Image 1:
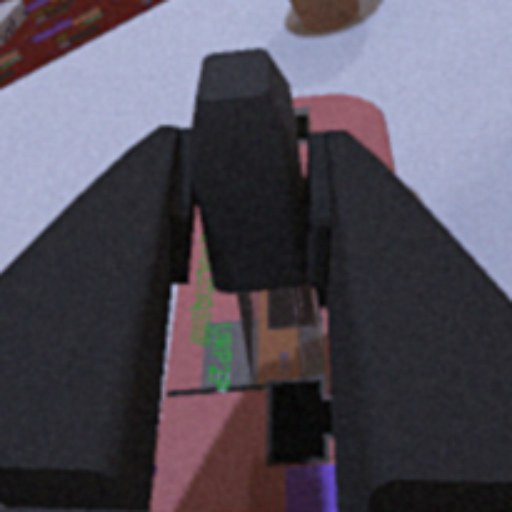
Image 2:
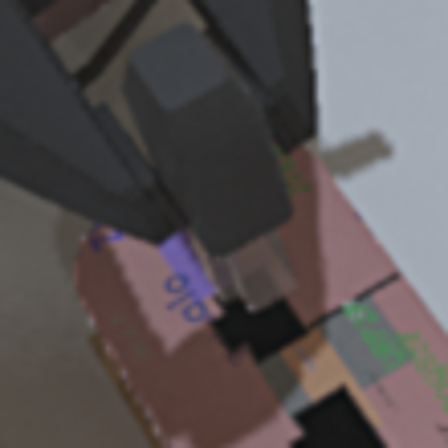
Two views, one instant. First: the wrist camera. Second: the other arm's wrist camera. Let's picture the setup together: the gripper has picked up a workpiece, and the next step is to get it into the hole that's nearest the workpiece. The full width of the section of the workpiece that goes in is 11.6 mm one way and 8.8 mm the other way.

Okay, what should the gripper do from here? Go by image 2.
Shift the workpiece 1 mm left and 1 mm away from the camera. Then slide it straight in.
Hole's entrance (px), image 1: (296, 419)
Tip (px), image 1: (278, 343)
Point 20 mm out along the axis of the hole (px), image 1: (280, 296)
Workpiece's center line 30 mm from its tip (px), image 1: (245, 145)
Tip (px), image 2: (254, 269)
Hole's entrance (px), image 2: (260, 314)
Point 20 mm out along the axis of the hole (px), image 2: (224, 228)
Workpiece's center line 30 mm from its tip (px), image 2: (198, 121)
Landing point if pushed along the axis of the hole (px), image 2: (273, 317)
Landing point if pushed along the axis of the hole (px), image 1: (287, 410)
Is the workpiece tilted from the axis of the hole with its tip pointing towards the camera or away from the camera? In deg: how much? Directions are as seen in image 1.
Away, 0.1 deg
